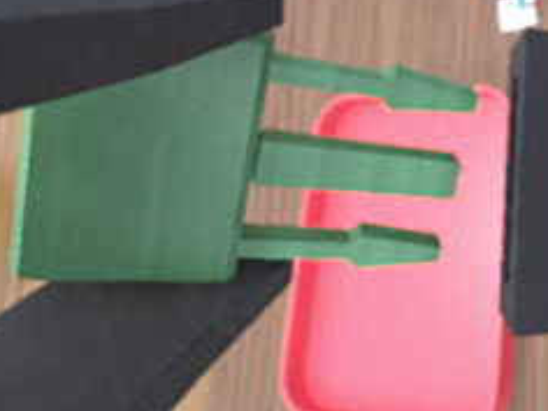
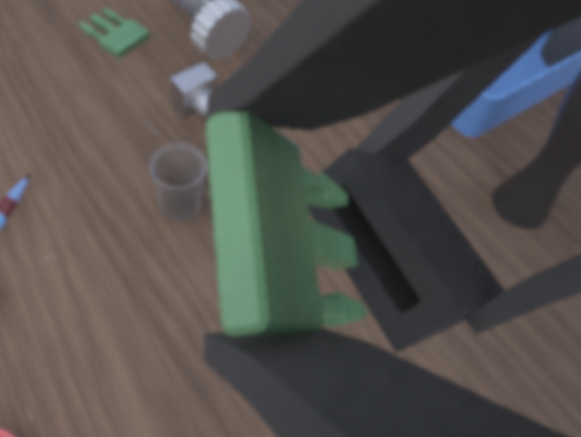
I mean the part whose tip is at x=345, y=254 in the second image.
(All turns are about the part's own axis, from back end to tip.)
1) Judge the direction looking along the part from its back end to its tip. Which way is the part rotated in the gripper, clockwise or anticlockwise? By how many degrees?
12° anticlockwise

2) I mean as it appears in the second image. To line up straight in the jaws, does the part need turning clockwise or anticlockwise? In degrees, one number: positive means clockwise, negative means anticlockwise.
12
